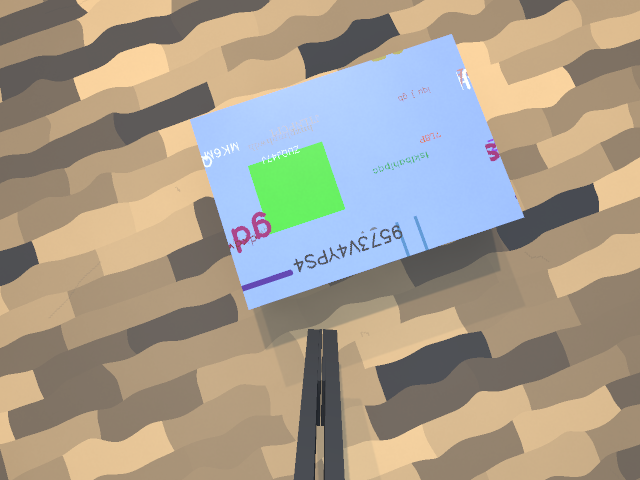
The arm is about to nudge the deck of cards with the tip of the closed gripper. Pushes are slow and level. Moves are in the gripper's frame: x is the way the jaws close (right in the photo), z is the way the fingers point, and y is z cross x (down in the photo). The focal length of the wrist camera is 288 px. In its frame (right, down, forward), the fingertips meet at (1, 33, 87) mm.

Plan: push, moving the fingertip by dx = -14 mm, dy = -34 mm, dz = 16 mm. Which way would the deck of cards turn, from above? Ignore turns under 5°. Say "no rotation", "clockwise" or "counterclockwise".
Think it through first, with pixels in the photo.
The push goes from (322, 349) to (278, 225).
In the photo, it goes mostly up.
The center of mass is at (350, 175).
The push's line passes left of the center of mass.
Pushing up, left of the center of mass, turns it clockwise.
Answer: clockwise
